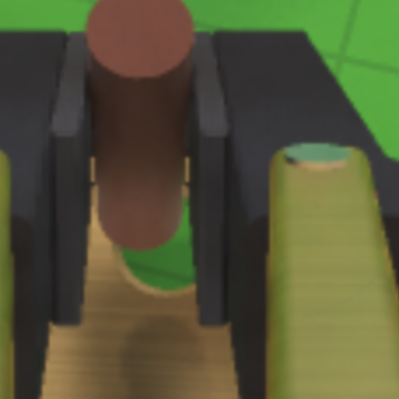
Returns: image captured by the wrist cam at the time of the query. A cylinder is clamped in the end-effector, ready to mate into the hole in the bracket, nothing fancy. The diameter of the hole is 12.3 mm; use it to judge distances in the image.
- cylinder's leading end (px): [139, 210]
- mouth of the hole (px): [169, 240]
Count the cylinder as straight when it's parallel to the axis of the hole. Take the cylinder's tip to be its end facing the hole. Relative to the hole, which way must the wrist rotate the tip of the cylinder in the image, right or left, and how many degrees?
Right, 7 degrees
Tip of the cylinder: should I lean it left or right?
Right.
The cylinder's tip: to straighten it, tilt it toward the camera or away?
Away, by 3°.
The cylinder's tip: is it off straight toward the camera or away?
Toward, by 3°.
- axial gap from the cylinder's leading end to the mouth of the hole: 18.5 mm
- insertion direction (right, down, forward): [0.10, 0.38, 0.92]
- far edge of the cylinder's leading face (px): [128, 173]
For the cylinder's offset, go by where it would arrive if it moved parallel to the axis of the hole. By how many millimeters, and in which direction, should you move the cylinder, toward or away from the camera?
1.4 mm away from the camera
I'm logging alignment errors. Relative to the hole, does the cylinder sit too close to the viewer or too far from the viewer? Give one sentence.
It sits too close to the viewer.
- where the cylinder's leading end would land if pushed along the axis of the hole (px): [154, 256]
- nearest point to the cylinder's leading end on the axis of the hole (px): [155, 193]
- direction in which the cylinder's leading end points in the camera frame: [0.00, 0.46, 0.89]
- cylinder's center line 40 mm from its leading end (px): [139, 43]
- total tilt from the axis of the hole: 7°
